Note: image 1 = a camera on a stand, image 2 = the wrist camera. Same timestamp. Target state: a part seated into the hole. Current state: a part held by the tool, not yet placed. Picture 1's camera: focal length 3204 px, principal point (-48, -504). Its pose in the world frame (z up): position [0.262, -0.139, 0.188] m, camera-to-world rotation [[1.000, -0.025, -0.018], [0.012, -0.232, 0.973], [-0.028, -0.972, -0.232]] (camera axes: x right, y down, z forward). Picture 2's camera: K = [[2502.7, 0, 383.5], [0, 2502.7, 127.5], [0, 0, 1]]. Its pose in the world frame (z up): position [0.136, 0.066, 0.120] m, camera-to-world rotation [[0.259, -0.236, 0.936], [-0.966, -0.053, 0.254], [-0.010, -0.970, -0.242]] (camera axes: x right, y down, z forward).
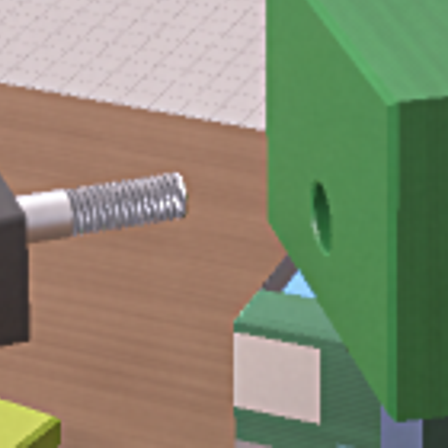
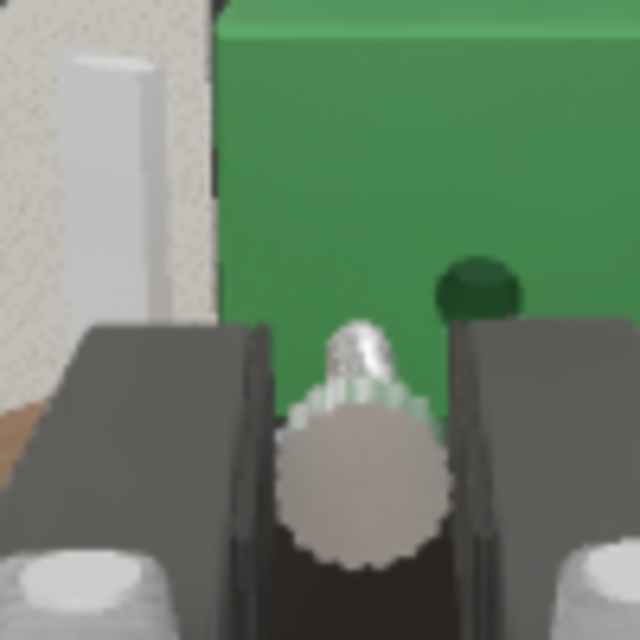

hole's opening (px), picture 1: (321, 217)
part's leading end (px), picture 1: (180, 195)
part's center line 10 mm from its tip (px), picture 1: (64, 213)
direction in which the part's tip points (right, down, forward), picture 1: [0.96, -0.10, 0.25]
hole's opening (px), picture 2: (478, 301)
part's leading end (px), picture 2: (359, 353)
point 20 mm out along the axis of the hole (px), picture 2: (467, 410)
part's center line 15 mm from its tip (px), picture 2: (361, 445)
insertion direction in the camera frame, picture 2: [0.07, -0.24, 0.97]
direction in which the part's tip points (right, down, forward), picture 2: [-0.02, -0.25, 0.97]
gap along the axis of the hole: 10 mm
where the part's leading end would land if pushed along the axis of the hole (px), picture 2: (371, 302)
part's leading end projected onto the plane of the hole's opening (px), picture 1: (296, 182)
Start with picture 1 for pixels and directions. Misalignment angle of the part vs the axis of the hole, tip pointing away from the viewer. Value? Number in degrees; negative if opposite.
4
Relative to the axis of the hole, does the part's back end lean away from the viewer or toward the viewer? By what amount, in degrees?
4° toward
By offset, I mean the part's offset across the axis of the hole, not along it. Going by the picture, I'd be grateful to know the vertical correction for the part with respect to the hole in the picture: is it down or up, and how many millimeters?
Down, 3 mm
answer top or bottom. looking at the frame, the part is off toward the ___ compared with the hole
top
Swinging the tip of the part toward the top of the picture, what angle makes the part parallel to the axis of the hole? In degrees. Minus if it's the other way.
-3
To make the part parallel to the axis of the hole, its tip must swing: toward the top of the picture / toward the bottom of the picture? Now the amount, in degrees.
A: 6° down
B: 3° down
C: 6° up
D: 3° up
B
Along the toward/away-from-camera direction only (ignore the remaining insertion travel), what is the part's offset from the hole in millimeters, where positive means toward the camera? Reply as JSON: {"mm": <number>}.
{"mm": -6}
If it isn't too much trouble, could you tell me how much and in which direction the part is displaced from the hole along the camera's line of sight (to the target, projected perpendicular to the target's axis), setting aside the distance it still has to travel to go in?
6 mm away from the camera
